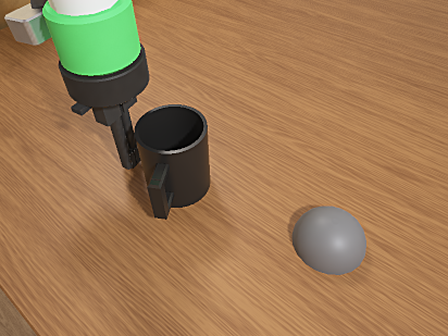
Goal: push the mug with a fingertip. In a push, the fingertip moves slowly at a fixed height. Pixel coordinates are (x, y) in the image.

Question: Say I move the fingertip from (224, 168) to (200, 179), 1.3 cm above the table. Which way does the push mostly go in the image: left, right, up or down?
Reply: left

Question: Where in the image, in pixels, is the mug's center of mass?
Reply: (174, 164)

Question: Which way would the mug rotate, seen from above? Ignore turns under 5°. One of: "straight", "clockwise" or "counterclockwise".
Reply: clockwise
